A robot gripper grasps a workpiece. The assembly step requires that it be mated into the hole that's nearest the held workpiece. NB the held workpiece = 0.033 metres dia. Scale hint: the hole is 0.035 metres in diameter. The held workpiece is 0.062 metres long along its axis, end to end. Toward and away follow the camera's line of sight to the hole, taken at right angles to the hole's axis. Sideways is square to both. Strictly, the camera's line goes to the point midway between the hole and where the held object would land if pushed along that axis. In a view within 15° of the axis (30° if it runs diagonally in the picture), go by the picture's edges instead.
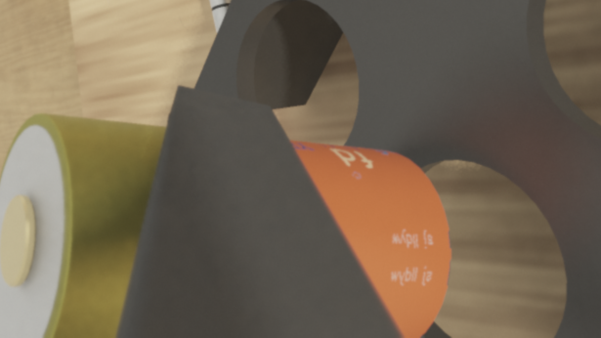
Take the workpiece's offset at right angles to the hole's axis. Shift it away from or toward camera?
Toward
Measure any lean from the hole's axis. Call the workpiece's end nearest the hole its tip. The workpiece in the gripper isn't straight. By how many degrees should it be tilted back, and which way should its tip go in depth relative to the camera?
3°, tip away from the camera
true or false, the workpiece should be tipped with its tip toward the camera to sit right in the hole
false
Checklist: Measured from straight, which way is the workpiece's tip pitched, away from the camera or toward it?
The tip is pitched 3° toward the camera.
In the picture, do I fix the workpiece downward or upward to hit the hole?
Fix it downward in the picture.
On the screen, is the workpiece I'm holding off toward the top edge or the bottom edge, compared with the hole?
top
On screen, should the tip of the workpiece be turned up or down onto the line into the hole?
up
